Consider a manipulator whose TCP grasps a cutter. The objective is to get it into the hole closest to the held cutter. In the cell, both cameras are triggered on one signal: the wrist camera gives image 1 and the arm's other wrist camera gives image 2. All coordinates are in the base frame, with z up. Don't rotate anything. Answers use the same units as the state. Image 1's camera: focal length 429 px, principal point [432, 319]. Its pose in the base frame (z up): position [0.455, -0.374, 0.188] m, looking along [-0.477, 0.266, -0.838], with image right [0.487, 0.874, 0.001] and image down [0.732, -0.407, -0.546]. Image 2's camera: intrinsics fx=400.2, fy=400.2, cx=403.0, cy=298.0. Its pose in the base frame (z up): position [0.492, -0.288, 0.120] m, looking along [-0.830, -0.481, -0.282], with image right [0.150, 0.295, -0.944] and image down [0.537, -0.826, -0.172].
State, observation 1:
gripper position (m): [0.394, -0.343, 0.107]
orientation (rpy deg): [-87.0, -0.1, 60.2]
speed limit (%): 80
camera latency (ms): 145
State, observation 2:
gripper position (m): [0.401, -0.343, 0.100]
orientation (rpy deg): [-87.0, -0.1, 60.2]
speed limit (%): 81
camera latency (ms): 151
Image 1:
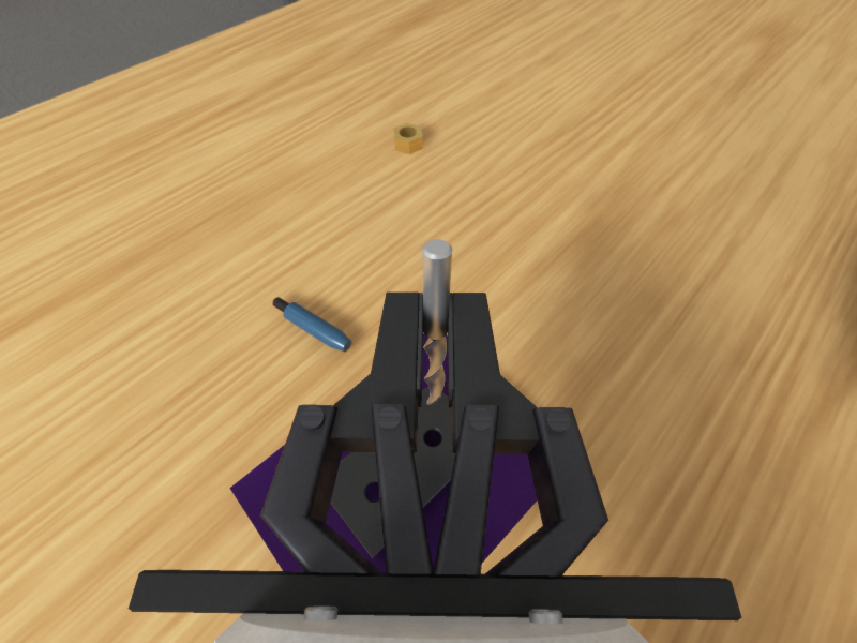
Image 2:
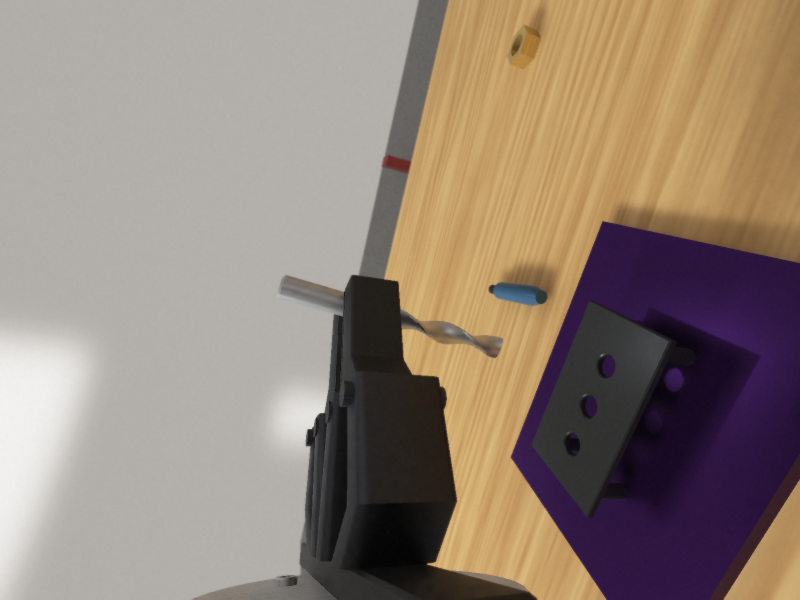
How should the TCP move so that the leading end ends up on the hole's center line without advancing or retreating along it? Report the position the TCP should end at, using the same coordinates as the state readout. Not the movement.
[0.401, -0.343, 0.100]

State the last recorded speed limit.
81%
